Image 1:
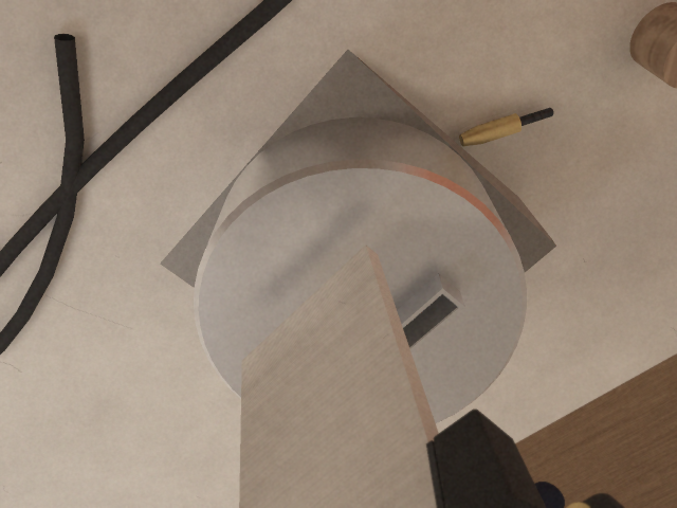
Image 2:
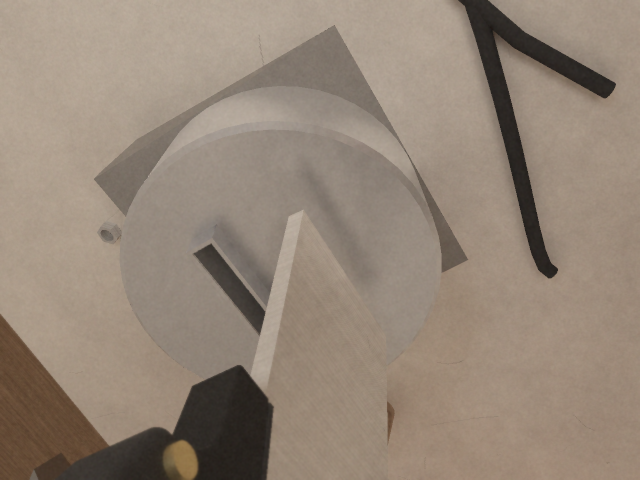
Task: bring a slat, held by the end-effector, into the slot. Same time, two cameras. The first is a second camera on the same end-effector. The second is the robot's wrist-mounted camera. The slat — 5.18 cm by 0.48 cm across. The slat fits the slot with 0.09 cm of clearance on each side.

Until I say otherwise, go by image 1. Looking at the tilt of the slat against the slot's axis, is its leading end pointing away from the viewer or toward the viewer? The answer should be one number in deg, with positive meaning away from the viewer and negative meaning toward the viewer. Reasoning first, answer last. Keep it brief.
If it were straight, the slat would be seen about 33° from end-on
It's seen about 36° from end-on
Its back end leans 36 - 33 = 3° away from the viewer, so its leading end points toward the viewer
Final answer: -3

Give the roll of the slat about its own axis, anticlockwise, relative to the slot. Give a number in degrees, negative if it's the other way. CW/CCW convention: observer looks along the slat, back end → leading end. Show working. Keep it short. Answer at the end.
Across its leading end, its midline runs from (248, 363) to (371, 249)
Matched to the slot, that would run from (250, 365) to (369, 247)
So it's rolled about 2° clockwise
Final answer: -2

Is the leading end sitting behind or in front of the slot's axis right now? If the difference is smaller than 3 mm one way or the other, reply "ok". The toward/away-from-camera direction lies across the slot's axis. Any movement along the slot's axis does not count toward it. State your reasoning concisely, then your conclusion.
Image 1: leading end at (307, 309), slot at (387, 355)
Image 2: leading end at (340, 278), slot at (252, 311)
Let g be the gap along the axis, d the offset away from image 1's camera, and s the offset to the right in image 1
s ≈ -23.7 mm
In image 1 it looks -15.2 mm out along the axis: 0.61 g + 0.79 d + 0.08 s = -15.2
In image 2 it looks 24.2 mm across the axis (right is positive): -1.0 d - 0.06 s = 24.2
Solving: g = 7.7 mm, d = -22.8 mm
Final answer: in front

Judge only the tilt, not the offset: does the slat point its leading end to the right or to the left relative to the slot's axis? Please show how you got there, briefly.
Leading end at (307, 309)
50 mm back along its center line: (324, 442)
If it were straight, that would be at (296, 436)
The difference has a component of 27.8 px to the right
At about 4.62 px/mm, that's 27.8 / 4.62 = 6.0 mm
Its back end leans asin(6.0 / 50) = 7° that way, so its leading end points to the left
Final answer: left
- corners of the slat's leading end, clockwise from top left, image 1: (241, 360), (365, 244), (377, 254), (254, 367)
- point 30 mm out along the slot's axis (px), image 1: (394, 422)
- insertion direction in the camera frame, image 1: [0.00, -0.47, 0.88]
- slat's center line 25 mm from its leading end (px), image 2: (335, 336)
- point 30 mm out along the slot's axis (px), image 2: (241, 373)
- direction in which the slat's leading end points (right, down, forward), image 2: [0.08, -0.56, 0.83]
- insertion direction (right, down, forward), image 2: [0.00, -0.47, 0.88]
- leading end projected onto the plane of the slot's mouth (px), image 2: (339, 265)
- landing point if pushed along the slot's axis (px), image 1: (308, 294)
